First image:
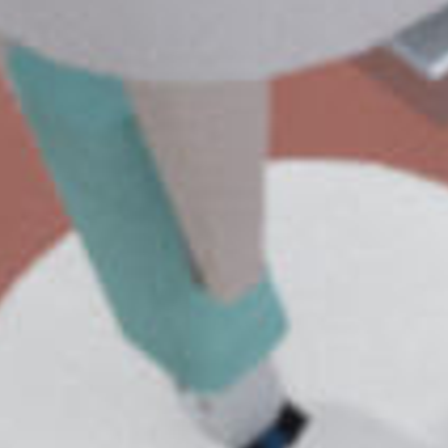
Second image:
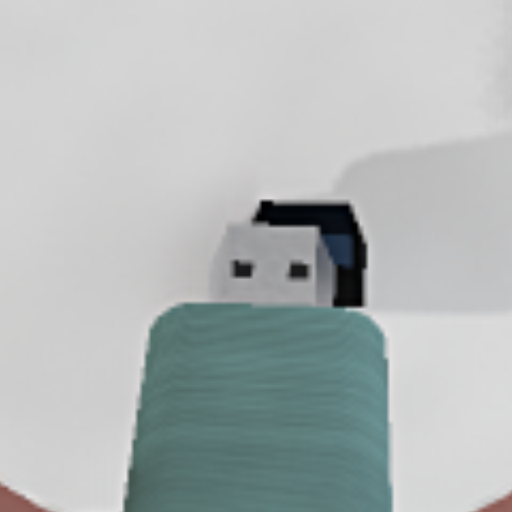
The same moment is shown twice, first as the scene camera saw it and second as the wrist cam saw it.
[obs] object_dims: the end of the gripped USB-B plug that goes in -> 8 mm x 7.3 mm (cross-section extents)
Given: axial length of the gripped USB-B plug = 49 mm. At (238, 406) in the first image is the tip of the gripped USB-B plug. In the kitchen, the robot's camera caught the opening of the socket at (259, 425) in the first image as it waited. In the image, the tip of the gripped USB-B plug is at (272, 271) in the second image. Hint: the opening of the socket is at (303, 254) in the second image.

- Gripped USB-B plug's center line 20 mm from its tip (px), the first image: (183, 274)
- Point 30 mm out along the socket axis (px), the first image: (211, 206)
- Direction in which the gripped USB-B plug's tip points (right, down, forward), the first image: [0.13, 0.60, 0.79]
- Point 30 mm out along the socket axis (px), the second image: (309, 500)
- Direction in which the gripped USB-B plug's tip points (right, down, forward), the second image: [0.03, -0.57, 0.82]
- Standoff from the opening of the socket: 1.5 mm
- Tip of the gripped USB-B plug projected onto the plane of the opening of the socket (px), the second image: (272, 261)
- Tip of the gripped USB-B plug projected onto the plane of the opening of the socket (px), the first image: (240, 416)

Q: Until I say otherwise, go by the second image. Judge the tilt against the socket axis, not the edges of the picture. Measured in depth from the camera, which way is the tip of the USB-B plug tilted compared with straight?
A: Toward the camera

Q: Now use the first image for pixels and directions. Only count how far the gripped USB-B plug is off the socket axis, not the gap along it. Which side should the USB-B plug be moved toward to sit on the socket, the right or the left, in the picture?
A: right

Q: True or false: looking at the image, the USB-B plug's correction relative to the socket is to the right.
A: True
